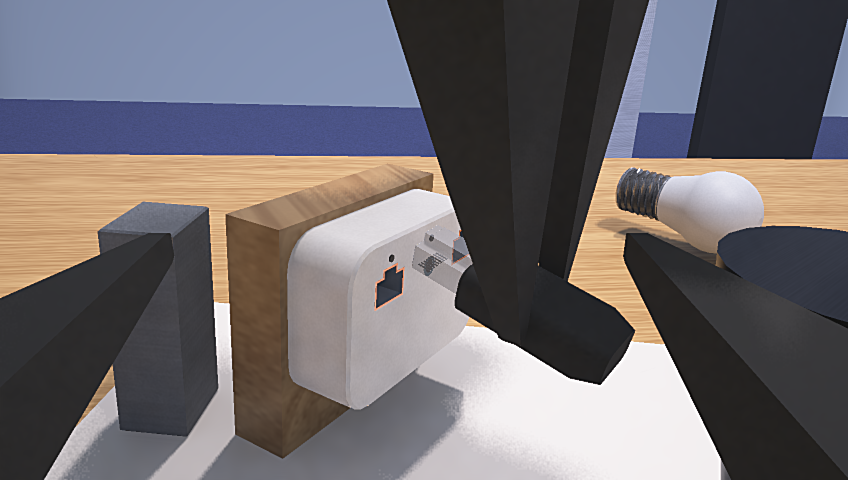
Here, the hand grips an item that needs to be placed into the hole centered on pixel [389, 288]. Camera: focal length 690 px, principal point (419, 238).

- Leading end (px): (427, 246)
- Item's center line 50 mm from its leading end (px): (611, 353)
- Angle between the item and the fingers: 102 deg
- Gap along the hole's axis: 10.8 mm
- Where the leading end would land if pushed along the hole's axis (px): (391, 236)
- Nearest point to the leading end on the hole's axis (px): (424, 299)
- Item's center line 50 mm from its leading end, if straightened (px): (630, 302)

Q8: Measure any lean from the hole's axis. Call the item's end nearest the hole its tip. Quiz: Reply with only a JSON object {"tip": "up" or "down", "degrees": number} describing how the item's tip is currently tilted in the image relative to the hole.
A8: {"tip": "up", "degrees": 13}

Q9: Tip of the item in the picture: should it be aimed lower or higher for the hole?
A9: lower

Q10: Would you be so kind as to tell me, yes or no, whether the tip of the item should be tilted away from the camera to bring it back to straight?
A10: Yes

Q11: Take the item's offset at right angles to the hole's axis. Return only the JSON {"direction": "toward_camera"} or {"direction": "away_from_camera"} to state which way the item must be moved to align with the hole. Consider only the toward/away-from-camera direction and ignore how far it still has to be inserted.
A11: {"direction": "away_from_camera"}

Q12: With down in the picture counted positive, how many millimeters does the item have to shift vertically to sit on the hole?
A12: 12.8 mm

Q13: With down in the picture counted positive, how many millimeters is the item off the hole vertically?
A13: -12.8 mm

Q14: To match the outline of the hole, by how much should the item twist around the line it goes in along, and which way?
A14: Clockwise, 9°.

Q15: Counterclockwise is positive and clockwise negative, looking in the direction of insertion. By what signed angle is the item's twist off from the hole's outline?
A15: +9°
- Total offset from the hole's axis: 14.4 mm
